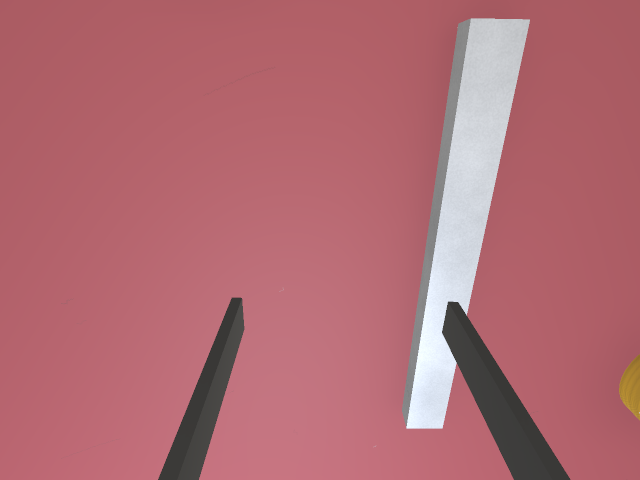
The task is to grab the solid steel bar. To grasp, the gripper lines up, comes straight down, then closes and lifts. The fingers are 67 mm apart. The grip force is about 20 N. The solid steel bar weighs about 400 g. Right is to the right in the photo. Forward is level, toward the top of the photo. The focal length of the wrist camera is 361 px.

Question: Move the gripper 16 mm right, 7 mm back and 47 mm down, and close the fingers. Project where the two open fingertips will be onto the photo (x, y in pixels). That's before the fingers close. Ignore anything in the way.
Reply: (299, 265) and (444, 268)

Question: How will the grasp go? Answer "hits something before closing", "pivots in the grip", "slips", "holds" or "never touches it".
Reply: hits something before closing
